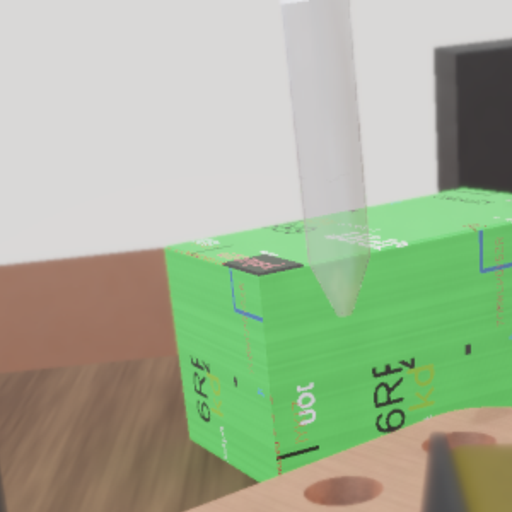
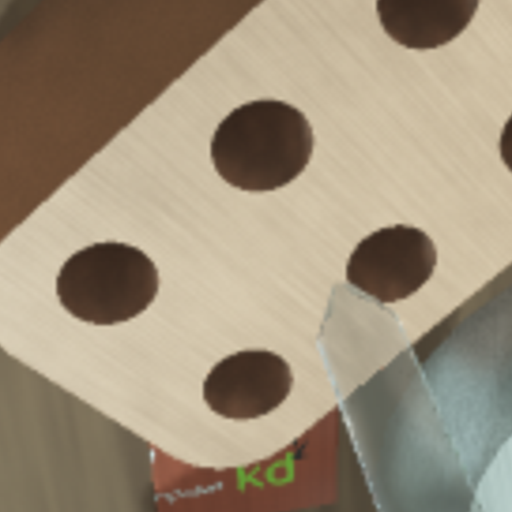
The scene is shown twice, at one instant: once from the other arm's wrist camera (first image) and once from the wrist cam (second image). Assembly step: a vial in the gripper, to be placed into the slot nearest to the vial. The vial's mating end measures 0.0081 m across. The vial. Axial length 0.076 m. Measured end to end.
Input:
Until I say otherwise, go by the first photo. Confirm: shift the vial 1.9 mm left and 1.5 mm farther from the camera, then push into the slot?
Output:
Yes. It's already straight, so go ahead.
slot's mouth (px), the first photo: [343, 490]
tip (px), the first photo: [344, 314]
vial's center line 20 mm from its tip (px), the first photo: [329, 155]
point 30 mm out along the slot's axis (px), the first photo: [328, 279]
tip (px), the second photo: [341, 289]
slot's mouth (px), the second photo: [262, 146]
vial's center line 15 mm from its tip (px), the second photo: [380, 388]
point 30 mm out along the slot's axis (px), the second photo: [334, 305]
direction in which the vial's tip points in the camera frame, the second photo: [-0.29, -0.68, 0.67]
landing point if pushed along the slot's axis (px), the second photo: [279, 157]
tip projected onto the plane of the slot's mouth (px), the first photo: [356, 493]
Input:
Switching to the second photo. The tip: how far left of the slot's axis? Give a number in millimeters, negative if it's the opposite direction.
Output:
-1.2
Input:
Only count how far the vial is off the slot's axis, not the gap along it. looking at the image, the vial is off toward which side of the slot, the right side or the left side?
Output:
the right side
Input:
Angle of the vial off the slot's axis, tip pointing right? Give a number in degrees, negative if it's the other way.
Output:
2
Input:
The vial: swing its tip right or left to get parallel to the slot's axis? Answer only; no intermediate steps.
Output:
left
